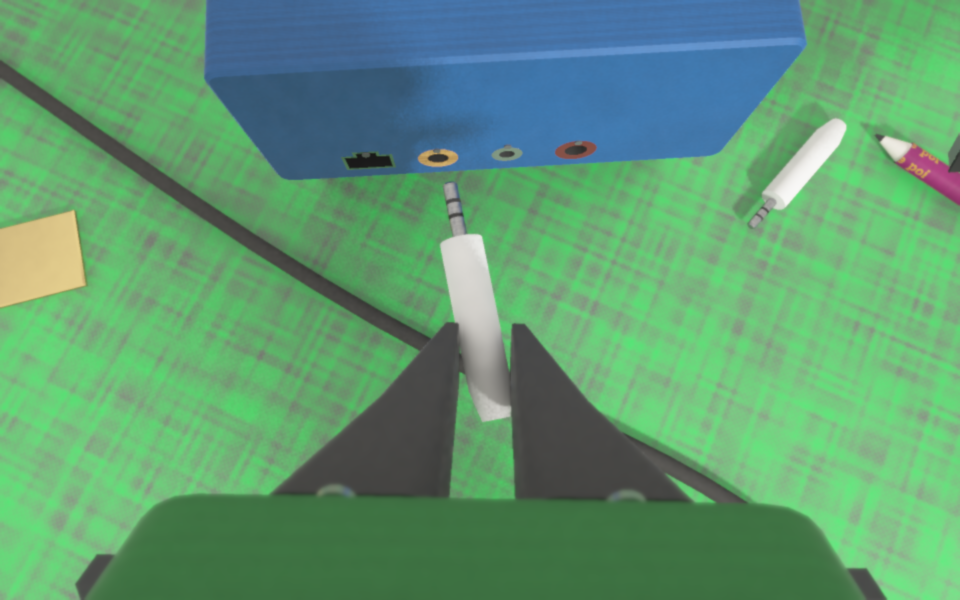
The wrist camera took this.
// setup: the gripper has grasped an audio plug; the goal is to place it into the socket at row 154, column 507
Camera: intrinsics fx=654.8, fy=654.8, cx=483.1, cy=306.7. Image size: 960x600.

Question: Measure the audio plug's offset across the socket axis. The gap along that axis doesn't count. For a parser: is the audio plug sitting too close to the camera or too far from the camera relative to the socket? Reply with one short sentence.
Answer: It is too close to the camera.
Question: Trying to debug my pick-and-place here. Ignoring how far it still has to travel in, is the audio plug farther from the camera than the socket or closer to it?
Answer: Closer
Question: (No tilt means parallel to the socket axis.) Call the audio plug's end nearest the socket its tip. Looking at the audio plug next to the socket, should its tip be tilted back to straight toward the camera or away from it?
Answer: Its tip should be tilted back away from the camera.
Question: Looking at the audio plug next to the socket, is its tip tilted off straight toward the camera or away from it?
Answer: Its tip is tilted off toward the camera.
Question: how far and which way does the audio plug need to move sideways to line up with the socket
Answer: 14.8 mm right
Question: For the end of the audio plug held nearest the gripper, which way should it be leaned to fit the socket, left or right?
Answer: left
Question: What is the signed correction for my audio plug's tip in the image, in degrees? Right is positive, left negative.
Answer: 8°
